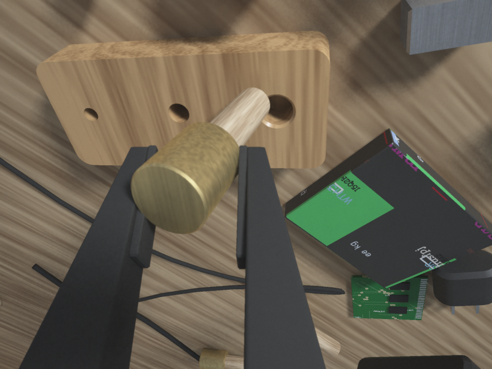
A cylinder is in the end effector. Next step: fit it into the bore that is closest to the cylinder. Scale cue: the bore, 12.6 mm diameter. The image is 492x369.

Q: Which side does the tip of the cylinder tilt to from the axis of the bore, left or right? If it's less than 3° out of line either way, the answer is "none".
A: Right
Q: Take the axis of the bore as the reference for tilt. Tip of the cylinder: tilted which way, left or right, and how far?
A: 11° to the right
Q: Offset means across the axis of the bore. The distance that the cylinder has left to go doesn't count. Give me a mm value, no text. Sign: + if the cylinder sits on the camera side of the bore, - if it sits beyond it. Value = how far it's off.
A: 5.0
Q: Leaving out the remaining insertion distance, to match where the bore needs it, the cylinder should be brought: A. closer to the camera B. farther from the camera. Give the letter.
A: B
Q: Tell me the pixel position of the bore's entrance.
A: (276, 111)
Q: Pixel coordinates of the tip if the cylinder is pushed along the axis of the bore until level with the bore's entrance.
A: (256, 94)
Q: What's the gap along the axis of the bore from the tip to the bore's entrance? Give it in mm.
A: 7.3 mm
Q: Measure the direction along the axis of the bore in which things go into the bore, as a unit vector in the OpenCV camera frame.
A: [0.16, -0.64, 0.75]
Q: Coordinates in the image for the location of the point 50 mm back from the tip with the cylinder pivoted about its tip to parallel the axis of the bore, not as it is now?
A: (225, 198)
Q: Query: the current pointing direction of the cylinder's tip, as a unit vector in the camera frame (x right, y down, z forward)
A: [0.33, -0.53, 0.79]
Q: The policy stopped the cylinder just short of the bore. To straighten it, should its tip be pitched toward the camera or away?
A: Its tip should be pitched toward the camera.
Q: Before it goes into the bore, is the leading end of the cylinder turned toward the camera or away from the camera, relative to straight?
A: away
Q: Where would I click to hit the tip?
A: (253, 104)
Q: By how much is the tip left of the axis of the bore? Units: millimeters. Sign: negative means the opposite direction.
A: 9.0
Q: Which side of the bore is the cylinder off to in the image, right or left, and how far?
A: Left, 9.0 mm
